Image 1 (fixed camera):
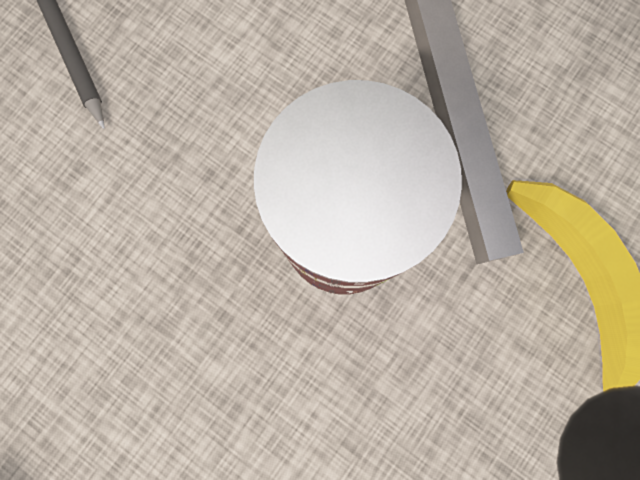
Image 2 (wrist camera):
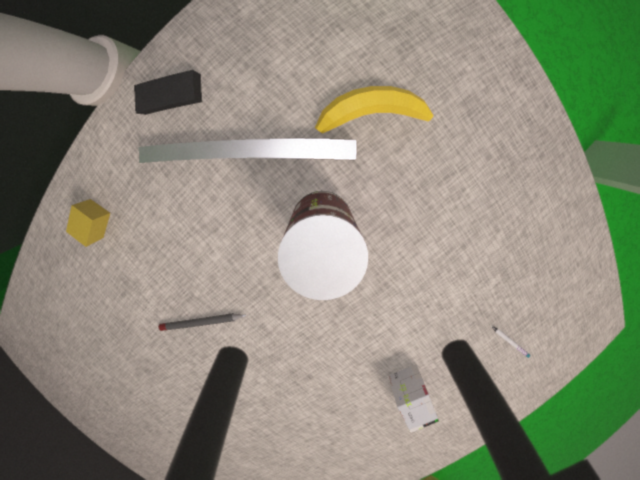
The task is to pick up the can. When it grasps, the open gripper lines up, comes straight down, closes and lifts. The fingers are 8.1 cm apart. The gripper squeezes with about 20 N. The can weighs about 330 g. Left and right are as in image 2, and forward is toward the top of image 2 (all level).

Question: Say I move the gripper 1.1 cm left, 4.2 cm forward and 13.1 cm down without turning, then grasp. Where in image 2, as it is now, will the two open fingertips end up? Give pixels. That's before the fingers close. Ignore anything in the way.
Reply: [267, 199] and [373, 198]

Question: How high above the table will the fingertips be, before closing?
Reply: 10.1 cm

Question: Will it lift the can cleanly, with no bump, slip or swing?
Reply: No.

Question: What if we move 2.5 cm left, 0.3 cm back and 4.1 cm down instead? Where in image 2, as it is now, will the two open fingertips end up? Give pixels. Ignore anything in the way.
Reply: [220, 312] and [370, 312]

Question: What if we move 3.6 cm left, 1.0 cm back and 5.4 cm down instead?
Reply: [210, 309] and [347, 311]
